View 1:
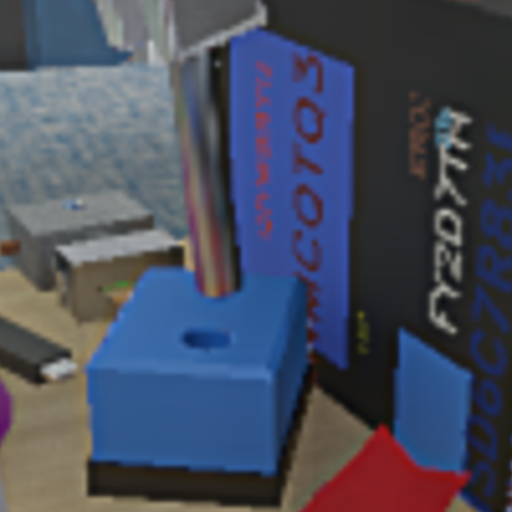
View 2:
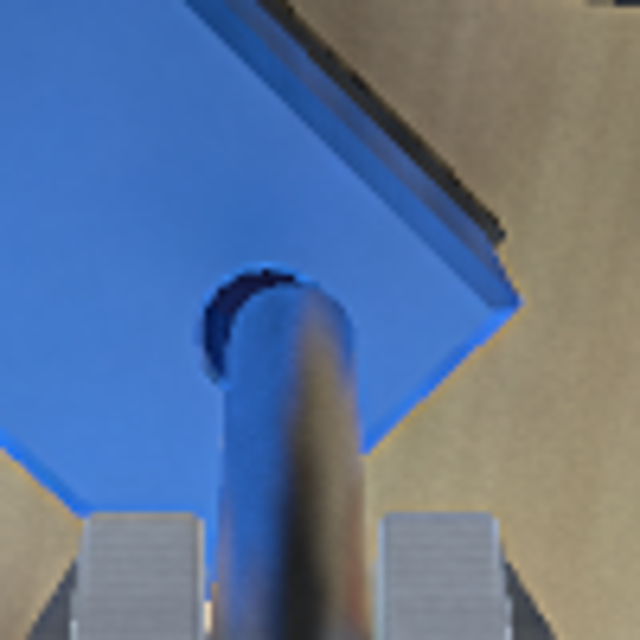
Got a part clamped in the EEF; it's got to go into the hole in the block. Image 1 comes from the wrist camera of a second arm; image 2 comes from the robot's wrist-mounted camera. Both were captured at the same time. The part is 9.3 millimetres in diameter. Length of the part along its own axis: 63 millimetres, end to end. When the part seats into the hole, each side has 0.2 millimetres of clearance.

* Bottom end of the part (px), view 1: [221, 294]
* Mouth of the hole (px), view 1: [207, 337]
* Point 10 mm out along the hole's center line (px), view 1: [205, 291]
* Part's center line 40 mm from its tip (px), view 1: [196, 91]
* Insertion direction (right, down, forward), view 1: [-0.04, 0.87, 0.49]
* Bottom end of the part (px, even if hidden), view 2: [292, 336]
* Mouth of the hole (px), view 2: [264, 334]
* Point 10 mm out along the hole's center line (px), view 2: [272, 373]
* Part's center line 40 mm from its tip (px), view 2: [291, 570]
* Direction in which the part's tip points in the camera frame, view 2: [-0.02, -0.42, 0.91]
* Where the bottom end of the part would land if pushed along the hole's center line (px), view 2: [284, 301]
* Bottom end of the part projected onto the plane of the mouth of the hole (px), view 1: [222, 336]
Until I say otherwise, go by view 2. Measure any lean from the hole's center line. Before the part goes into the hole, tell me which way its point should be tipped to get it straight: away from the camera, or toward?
Away
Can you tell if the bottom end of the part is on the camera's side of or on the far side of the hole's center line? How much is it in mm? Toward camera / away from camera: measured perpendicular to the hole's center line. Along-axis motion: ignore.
Camera's side, 2.2 mm
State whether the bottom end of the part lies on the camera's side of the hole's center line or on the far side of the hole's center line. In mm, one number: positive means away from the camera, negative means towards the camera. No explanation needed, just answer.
-2.2
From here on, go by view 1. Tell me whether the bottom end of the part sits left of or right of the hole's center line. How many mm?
Right, 3.0 mm
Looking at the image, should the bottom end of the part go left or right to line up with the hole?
Left
